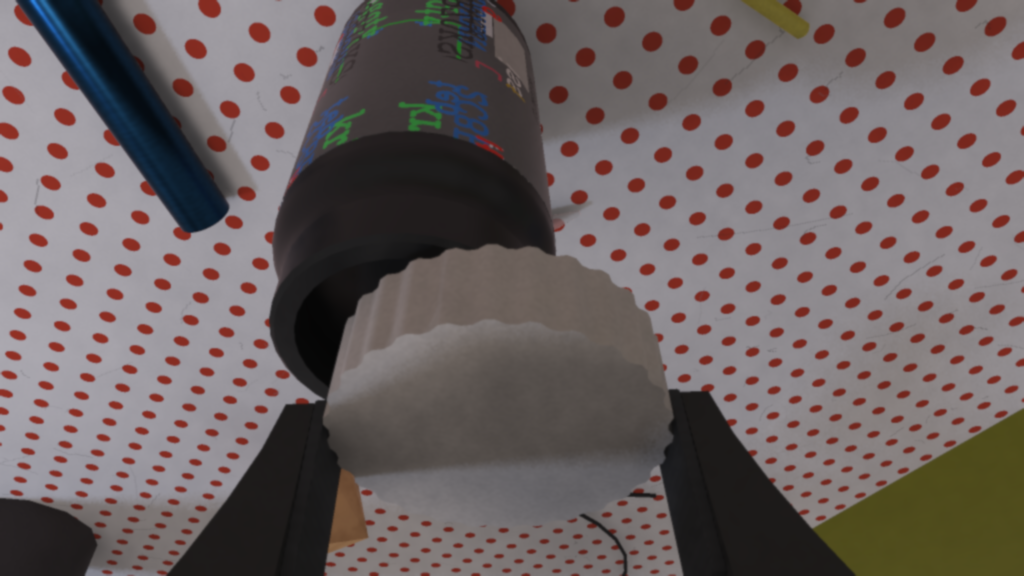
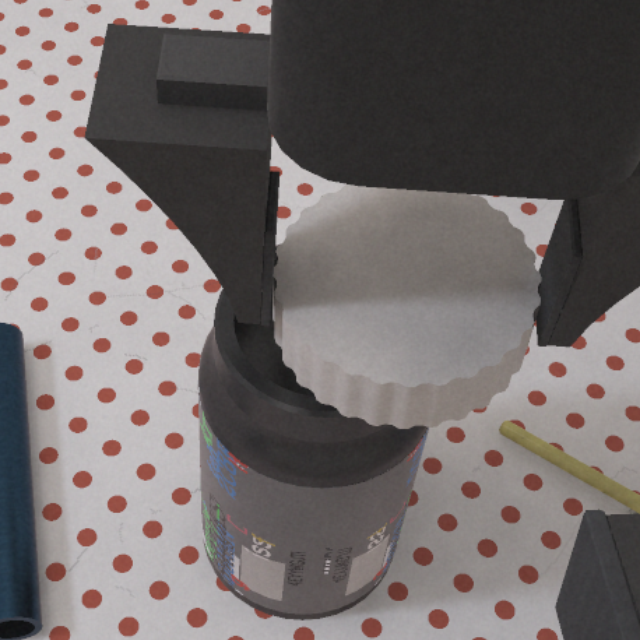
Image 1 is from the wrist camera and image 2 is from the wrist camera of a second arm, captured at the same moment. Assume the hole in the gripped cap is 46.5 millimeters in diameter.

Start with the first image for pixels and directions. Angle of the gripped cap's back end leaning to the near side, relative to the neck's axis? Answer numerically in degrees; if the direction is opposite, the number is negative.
0

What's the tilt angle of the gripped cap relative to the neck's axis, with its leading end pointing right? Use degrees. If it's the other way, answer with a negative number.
2

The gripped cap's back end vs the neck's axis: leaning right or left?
left

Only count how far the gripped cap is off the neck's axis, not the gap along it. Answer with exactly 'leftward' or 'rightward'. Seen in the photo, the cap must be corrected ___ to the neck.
leftward

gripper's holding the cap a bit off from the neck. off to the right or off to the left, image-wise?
to the right
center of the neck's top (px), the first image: (409, 343)
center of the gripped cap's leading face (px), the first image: (500, 366)
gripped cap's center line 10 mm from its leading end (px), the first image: (499, 416)
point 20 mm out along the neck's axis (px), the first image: (399, 447)
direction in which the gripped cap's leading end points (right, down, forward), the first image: [0.01, -0.68, 0.74]
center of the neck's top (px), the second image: (324, 320)
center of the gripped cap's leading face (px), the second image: (400, 319)
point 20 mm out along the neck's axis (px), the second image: (331, 259)
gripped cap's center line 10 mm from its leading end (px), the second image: (404, 289)
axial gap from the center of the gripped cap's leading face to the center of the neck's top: 4.2 mm
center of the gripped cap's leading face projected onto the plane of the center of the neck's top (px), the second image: (397, 331)
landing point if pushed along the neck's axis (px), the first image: (499, 347)
